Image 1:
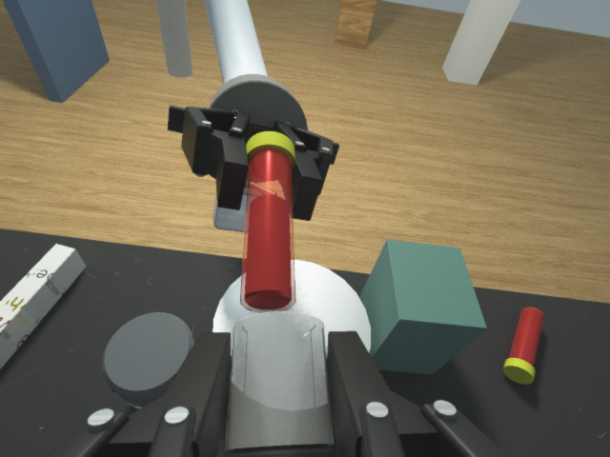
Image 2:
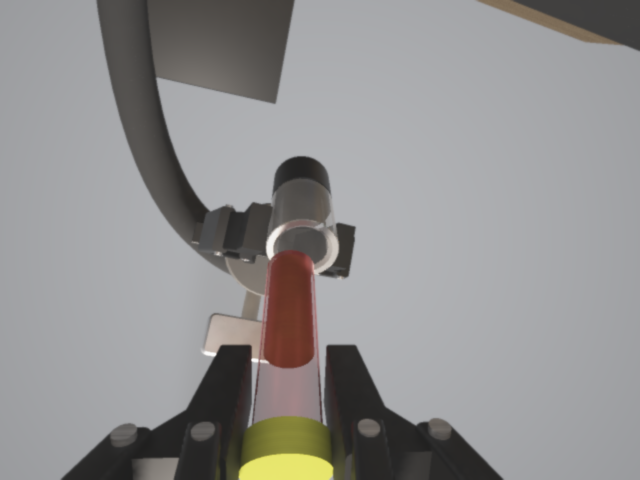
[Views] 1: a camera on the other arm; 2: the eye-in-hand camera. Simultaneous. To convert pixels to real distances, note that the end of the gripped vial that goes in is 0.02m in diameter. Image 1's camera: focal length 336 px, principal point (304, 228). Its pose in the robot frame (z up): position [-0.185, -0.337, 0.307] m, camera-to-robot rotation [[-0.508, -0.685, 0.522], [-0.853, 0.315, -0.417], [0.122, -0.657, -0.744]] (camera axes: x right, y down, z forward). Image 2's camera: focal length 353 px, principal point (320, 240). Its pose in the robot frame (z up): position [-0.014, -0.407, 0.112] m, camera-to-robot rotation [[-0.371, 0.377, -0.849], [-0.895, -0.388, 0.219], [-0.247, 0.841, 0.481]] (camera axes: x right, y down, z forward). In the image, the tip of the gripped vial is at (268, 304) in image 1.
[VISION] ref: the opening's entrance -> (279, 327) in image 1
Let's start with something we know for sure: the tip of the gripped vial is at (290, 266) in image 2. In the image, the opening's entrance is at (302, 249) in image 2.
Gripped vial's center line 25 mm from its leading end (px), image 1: (269, 244)
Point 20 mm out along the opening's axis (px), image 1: (278, 276)
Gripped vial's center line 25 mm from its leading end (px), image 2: (289, 310)
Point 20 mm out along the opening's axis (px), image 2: (303, 281)
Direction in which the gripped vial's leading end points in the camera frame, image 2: [-0.05, -0.60, 0.80]
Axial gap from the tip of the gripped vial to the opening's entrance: 0.7 cm
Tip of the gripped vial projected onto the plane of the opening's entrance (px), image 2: (291, 256)
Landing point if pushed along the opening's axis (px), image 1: (267, 322)

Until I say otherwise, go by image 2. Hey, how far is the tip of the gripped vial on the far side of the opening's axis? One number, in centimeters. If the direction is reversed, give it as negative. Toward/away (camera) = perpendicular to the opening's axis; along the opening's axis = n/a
0.4

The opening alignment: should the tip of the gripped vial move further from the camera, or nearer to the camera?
Nearer
